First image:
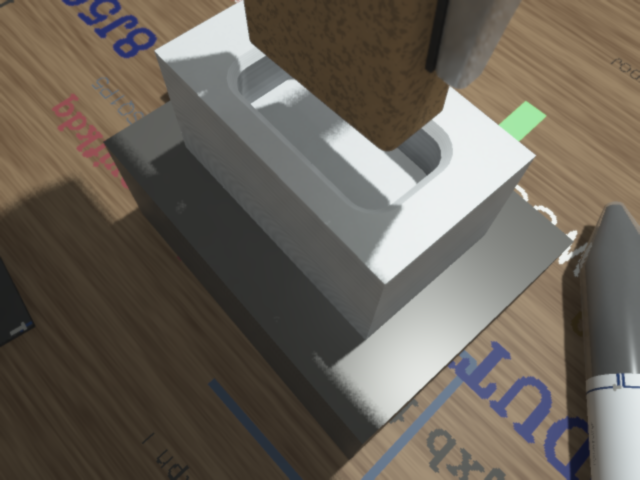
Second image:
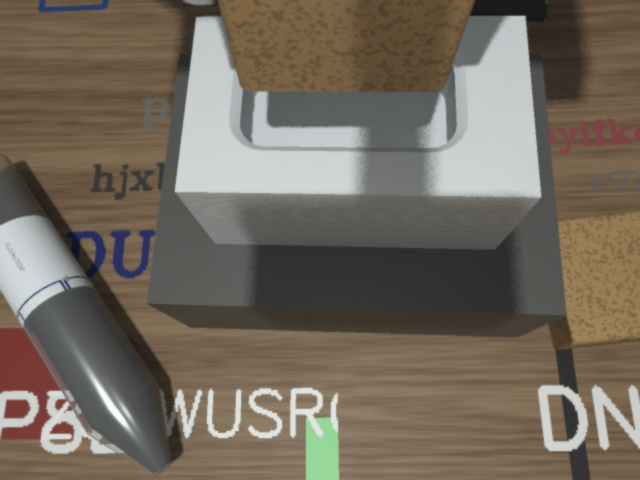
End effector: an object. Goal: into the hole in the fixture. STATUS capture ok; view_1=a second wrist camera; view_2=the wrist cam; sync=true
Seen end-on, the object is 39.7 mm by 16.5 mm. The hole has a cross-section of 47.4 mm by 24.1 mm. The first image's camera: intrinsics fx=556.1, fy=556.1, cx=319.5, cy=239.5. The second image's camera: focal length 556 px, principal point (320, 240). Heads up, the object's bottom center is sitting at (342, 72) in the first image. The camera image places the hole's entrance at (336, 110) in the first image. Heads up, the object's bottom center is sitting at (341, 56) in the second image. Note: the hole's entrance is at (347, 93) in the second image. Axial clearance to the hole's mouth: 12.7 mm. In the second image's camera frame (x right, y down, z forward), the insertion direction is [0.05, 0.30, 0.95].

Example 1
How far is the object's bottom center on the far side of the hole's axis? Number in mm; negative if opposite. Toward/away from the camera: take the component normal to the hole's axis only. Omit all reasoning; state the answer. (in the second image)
0.3
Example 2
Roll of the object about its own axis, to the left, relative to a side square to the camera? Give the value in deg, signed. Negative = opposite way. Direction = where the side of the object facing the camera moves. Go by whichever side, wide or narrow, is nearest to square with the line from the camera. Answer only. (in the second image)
-2
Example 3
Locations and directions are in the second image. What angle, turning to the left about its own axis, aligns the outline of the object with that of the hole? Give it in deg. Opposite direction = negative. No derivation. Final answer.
1
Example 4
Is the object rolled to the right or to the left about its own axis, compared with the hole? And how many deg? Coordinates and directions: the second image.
Right, 1°
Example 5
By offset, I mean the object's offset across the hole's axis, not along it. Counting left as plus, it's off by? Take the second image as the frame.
1.1 mm
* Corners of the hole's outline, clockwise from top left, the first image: (225, 73), (307, 23), (455, 149), (371, 215)
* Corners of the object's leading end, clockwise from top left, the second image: (243, 21), (440, 21), (445, 93), (238, 92)
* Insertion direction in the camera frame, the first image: [-0.02, 0.44, 0.90]
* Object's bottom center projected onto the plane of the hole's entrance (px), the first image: (339, 114)
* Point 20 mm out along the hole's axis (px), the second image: (347, 33)
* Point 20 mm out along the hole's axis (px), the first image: (341, 39)
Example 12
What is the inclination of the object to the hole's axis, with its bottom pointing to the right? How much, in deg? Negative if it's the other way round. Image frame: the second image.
-2
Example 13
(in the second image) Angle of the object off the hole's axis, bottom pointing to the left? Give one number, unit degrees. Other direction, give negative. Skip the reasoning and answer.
2
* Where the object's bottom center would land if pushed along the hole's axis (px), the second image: (342, 92)
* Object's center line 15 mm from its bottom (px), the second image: (344, 2)
